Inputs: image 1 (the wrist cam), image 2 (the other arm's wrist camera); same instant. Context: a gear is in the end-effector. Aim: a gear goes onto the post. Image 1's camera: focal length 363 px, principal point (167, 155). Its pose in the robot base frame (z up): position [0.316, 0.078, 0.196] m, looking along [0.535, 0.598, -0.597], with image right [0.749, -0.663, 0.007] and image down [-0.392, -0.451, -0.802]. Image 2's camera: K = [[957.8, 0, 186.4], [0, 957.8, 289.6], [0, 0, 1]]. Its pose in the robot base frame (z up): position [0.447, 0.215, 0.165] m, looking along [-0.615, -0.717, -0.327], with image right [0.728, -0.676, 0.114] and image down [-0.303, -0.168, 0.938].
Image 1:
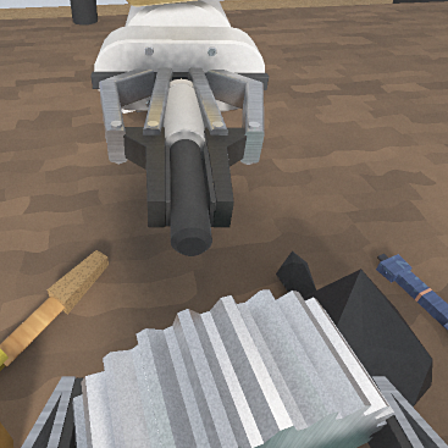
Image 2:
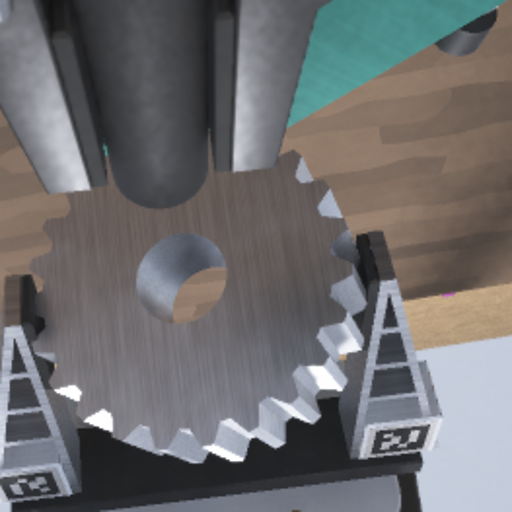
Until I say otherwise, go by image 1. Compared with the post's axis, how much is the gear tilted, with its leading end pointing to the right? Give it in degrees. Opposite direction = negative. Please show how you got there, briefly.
Leading end at (207, 372)
10 mm back along its center line: (225, 423)
If it were straight, that would be at (212, 426)
The difference has a component of 13.8 px to the right
At about 5.0 px/mm, that's 13.8 / 5.0 = 2.8 mm
Its back end leans asin(2.8 / 10) = 16° that way, so its leading end points to the left
Answer: -16
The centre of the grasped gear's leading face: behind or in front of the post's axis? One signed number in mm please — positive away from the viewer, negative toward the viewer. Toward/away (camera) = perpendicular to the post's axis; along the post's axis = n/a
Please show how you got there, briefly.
Image 1: leading end at (207, 372), post at (191, 246)
Image 2: leading end at (180, 277), post at (160, 170)
Let g be the gap along the axis, d the offset away from image 1's camera, and s the offset to the right in image 1
s ≈ 1.5 mm
In image 1 it looks 27.2 mm out along the axis: 0.78 g + 0.63 d - 0.01 s = 27.2
In image 2 it looks 18.4 mm out along the axis: 0.45 g - 0.89 d + 0.1 s = 18.4
Solving: g = 36.5 mm, d = -2.0 mm
Answer: -2.0
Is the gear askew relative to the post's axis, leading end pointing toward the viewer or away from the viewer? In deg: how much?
2 degrees toward
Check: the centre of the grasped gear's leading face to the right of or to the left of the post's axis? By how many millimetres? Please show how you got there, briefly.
Leading end at (207, 372), post at (191, 246)
Gap along the axis ≈ 36.8 mm
Pushed straight on, it lands at (196, 242)
Its miss has a component of 4.8 px to the right
Scale that way ≈ 3.28 px/mm
Offset = 4.8 / 3.28 = 1.5 mm
Answer: 1.5 mm right
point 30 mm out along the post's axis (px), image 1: (199, 346)
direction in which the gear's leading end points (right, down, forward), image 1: [-0.28, -0.58, 0.77]
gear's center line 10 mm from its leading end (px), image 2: (197, 293)
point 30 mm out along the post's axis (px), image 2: (170, 251)
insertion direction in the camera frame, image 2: [-0.03, -0.33, -0.94]
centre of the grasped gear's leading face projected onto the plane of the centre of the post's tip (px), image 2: (171, 184)
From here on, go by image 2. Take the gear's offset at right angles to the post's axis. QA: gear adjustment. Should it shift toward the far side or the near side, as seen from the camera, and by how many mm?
Far side, 2.3 mm
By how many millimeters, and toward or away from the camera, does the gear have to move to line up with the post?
2.3 mm away from the camera.
